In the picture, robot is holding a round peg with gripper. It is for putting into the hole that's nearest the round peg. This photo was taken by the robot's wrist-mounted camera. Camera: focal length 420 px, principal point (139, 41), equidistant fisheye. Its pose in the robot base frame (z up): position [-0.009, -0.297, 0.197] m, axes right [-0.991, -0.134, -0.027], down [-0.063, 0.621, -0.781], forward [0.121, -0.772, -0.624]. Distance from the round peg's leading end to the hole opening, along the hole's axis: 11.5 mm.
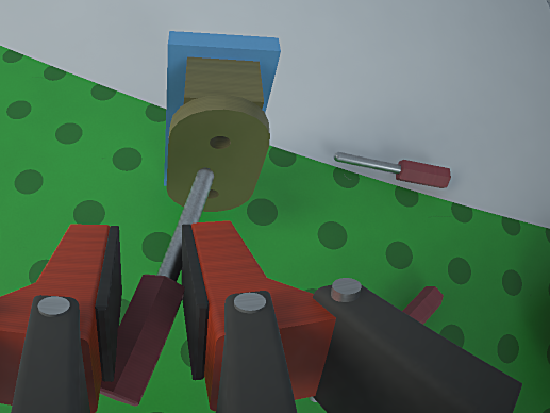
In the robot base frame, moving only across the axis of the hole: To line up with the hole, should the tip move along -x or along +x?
-x
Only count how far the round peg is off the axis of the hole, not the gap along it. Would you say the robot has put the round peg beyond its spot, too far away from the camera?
No
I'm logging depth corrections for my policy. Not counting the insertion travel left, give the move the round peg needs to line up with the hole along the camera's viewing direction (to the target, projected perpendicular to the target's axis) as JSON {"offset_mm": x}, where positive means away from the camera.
{"offset_mm": 3.1}
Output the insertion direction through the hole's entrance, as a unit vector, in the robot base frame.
[0.00, -1.00, 0.00]
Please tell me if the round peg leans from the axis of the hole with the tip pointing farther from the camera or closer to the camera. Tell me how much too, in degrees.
farther, 6°
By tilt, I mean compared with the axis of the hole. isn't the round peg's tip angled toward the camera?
no
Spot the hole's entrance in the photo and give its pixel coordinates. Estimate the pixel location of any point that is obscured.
(220, 142)
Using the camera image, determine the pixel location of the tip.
(207, 169)
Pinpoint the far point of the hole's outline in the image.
(219, 149)
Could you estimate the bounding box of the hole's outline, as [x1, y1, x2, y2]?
[209, 136, 230, 149]
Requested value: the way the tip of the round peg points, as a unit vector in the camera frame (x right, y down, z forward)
[0.37, -0.53, 0.76]
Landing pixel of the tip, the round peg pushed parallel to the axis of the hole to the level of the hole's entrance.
(208, 135)
